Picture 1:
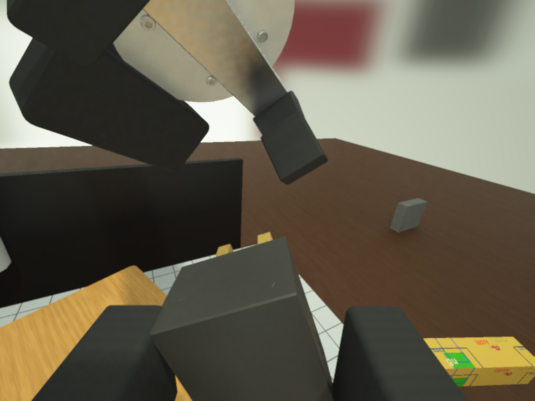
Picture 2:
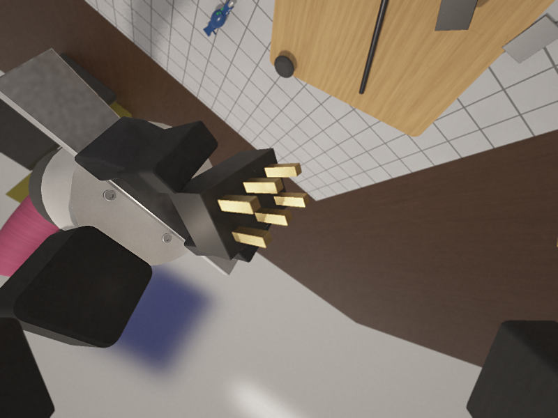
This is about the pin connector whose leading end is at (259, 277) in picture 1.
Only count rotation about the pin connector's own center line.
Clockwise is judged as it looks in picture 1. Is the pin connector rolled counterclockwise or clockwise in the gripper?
Counterclockwise
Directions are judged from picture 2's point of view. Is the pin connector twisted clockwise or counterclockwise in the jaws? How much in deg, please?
Clockwise, 19.7°
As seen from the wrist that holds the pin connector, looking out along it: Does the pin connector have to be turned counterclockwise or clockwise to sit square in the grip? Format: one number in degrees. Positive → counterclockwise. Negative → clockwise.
-19.7
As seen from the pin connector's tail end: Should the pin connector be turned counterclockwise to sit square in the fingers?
No
